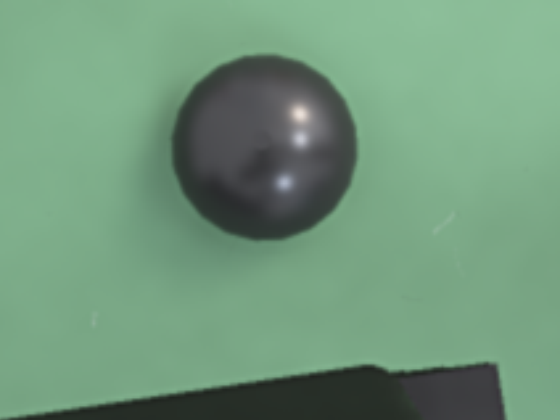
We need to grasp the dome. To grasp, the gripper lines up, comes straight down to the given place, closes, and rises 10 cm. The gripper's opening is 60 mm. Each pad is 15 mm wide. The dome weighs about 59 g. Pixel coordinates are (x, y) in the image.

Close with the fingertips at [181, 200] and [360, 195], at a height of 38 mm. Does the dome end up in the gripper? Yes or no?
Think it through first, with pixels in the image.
Way in: clear.
Between the pads: nothing. They close 4 mm short of it.
Answer: No
